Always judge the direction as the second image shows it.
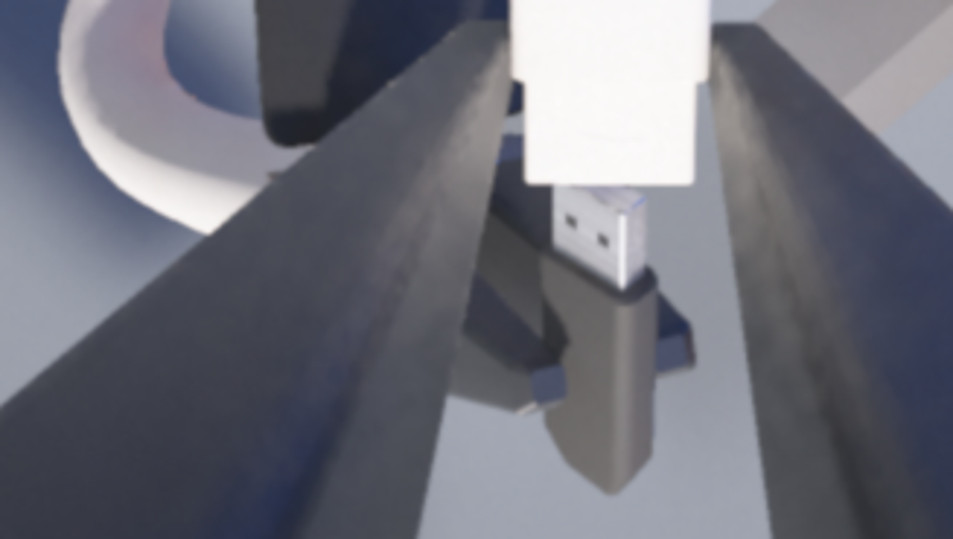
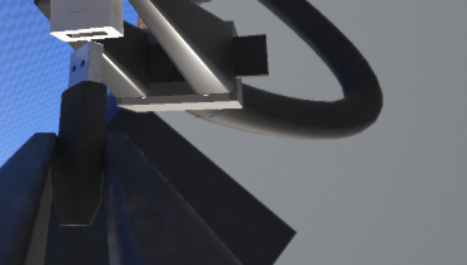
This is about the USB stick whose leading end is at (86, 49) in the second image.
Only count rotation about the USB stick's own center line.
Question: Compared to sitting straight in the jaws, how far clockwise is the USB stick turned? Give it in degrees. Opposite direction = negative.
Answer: 28.1

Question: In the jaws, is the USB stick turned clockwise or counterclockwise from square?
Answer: Clockwise

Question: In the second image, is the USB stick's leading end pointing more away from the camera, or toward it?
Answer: Away
